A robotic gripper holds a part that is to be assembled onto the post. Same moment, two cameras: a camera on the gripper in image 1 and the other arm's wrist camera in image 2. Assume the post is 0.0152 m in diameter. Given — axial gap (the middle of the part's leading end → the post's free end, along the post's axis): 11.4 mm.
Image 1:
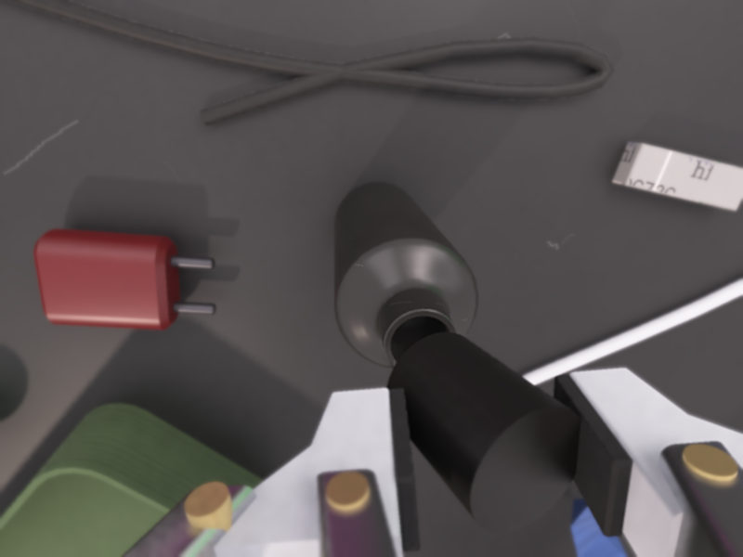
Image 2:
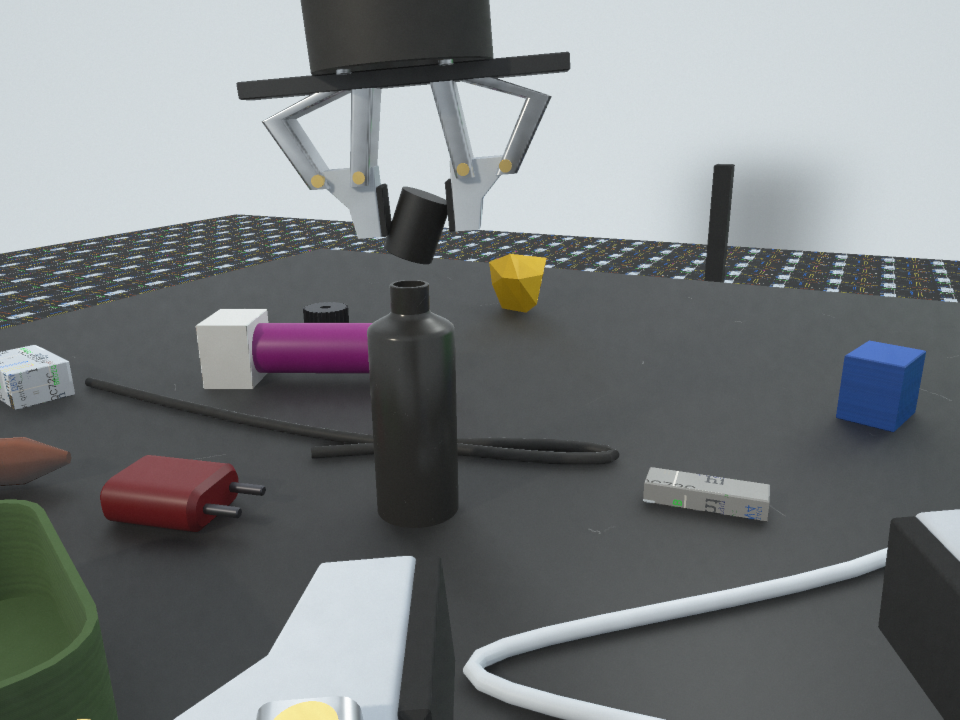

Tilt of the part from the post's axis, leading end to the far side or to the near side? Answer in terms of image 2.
far side
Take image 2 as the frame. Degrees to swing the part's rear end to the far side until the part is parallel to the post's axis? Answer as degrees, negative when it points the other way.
3.0
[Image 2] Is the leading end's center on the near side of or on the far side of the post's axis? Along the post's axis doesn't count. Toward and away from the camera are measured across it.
near side
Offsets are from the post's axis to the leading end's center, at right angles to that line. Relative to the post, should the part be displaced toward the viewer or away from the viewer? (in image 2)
Away from the viewer
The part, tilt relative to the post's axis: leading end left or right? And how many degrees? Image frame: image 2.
left, 19.8°
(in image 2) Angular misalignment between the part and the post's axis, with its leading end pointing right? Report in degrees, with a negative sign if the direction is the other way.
-19.8
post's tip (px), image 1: (421, 344)
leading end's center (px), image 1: (433, 381)
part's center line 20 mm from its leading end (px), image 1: (511, 453)
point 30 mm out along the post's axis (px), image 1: (461, 453)
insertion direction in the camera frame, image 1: [-0.08, -0.36, 0.93]
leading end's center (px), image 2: (407, 255)
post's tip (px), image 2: (409, 283)
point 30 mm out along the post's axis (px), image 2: (406, 205)
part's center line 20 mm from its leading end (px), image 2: (424, 204)
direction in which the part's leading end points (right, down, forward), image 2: [-0.33, 0.89, 0.31]
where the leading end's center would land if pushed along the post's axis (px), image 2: (408, 284)
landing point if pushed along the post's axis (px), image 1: (421, 348)
